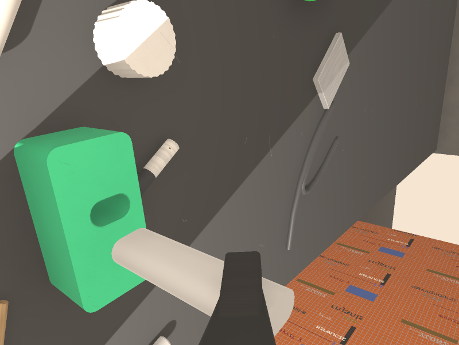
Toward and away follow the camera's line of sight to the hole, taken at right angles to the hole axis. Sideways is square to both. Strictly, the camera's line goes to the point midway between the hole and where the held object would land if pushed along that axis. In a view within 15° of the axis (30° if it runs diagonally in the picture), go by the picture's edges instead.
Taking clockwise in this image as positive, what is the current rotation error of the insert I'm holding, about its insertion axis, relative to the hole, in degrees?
-3°

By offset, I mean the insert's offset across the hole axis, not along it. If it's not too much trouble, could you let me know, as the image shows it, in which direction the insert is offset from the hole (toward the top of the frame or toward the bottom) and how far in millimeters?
Toward the bottom of the frame, 11 mm
